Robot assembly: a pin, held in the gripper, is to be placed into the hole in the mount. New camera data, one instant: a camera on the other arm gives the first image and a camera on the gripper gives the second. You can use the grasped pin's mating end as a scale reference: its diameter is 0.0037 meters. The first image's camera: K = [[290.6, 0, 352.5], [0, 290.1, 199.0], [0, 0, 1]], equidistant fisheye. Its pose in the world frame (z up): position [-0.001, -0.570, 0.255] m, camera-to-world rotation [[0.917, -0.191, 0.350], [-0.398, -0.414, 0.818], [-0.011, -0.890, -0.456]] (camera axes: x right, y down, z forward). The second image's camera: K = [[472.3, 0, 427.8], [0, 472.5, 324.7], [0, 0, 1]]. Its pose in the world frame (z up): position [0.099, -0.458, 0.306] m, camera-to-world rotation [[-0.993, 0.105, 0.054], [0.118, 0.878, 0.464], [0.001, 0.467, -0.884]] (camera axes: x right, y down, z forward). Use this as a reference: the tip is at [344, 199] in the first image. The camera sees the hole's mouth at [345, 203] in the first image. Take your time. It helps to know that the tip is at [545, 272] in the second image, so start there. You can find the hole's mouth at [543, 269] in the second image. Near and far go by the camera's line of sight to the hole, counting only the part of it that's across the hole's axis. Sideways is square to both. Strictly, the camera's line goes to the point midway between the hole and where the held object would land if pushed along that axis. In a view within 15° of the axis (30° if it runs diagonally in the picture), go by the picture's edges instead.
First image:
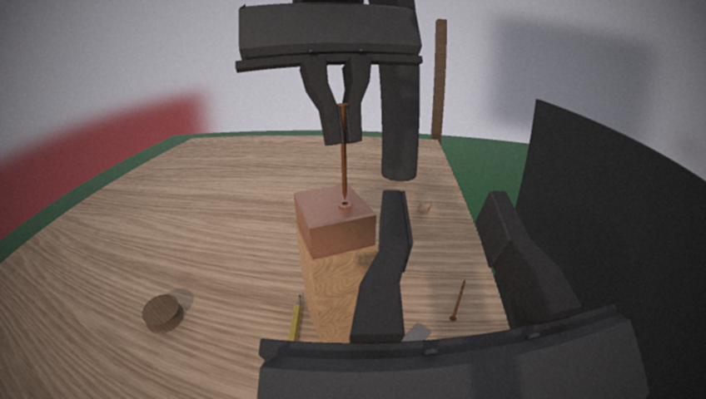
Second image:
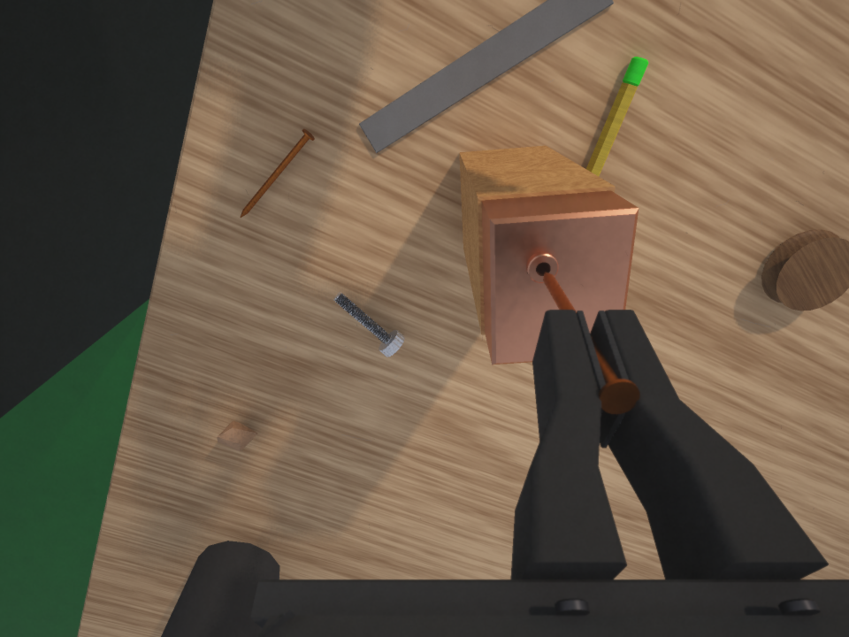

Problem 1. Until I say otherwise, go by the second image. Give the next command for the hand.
It's lined up and straight, so guide it straight in.
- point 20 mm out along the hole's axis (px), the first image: [344, 177]
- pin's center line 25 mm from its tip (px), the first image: [344, 167]
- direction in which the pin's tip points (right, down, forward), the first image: [0.01, 0.89, 0.46]
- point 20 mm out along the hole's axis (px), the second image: [557, 293]
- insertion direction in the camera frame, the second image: [0.00, -0.47, 0.88]
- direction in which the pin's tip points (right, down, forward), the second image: [0.00, -0.47, 0.88]
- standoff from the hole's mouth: 2.9 mm
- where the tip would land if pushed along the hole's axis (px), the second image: [543, 269]
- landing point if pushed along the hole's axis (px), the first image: [344, 203]
